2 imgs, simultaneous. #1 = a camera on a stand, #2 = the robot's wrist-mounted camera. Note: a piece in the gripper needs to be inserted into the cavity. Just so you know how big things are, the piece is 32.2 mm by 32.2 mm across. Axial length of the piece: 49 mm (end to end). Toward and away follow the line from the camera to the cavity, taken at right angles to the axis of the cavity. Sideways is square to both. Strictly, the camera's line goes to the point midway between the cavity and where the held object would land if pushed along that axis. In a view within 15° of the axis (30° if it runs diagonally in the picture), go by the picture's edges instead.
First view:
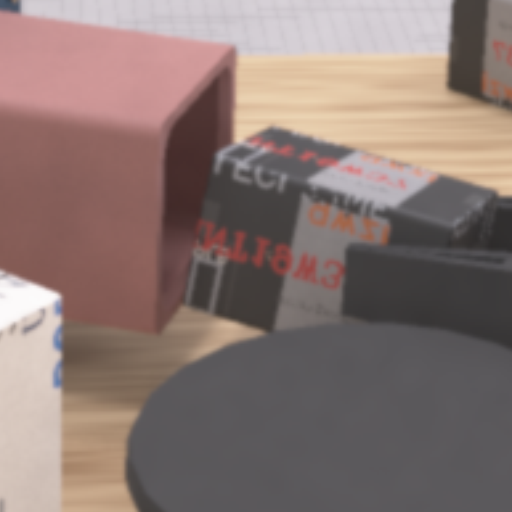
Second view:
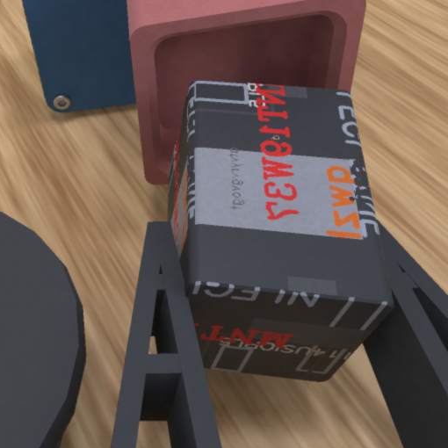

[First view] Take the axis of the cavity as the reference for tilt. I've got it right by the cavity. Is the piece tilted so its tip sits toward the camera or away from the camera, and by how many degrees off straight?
Tip away from the camera, 3°
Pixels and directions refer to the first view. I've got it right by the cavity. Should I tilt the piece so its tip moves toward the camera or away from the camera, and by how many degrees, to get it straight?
Tip toward the camera, 3°
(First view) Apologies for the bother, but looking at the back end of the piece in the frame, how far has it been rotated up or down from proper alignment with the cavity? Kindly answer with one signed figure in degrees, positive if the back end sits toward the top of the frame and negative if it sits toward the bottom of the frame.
-7°
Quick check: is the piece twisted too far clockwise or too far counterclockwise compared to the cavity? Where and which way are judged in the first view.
clockwise
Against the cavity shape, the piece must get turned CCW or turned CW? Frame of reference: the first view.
CCW
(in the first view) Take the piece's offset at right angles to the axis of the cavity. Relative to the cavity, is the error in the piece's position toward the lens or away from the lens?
Away from the lens
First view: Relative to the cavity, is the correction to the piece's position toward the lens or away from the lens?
Toward the lens
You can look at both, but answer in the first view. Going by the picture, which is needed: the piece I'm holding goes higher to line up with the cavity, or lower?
higher
